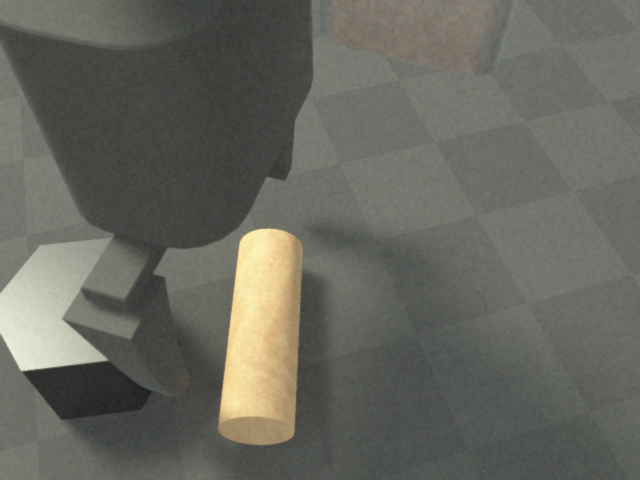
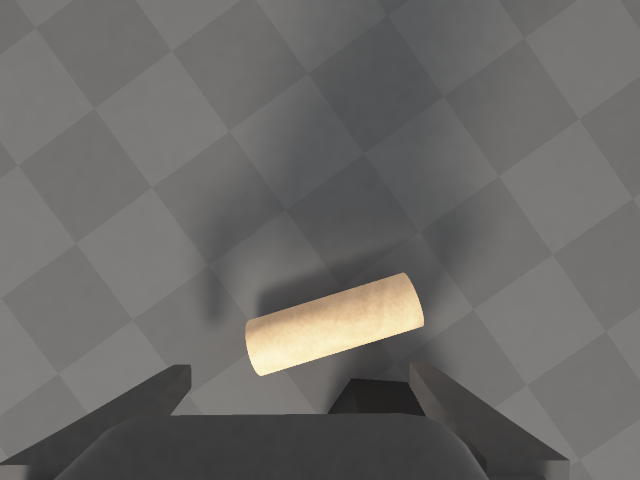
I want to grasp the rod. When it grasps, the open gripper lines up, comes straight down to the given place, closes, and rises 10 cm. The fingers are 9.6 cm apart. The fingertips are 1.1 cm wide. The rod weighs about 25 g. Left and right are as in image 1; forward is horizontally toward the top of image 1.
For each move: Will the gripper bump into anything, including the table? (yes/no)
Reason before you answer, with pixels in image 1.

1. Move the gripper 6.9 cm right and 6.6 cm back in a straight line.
Path of the gripper's tip: [230, 267] to [426, 434]
Height above the table: 2.7 cm to 2.7 cm
Nothing is in the way.
Answer: no
